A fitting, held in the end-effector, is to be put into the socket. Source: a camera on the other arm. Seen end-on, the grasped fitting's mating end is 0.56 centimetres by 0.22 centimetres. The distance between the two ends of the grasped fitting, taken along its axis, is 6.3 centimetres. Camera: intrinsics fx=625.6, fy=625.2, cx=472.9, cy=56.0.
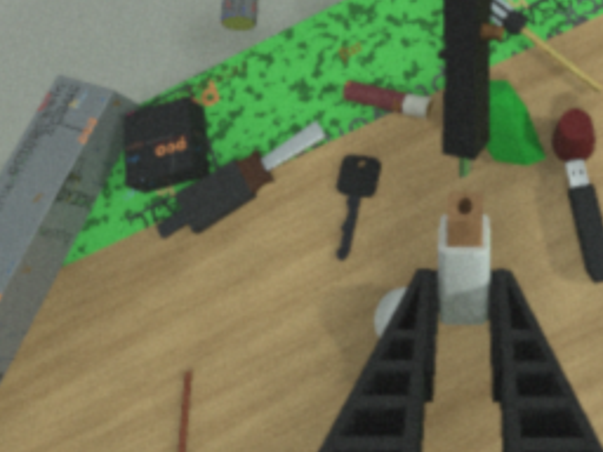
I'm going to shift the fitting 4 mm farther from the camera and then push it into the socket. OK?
Not yet. Turn the fitting 21° counterclockwise, as seen from its tail end. Then make that move, and guide it straight in.

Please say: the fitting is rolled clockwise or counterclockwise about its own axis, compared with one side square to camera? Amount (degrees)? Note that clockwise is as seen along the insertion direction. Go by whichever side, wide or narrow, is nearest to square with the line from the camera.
Can't tell exactly from this view: somewhere between 36° clockwise and 1° counterclockwise. I'd look again from closer, or from another side.
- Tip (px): x=466, y=171
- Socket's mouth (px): x=464, y=205
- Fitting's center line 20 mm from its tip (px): x=467, y=72
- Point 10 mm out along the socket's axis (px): x=465, y=161
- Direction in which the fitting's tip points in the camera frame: [-0.01, 0.94, 0.33]
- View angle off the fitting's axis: 60°

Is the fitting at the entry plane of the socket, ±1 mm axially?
No
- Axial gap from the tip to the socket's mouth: 10 mm
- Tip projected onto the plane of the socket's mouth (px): x=465, y=217
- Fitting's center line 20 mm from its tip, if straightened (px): x=467, y=72
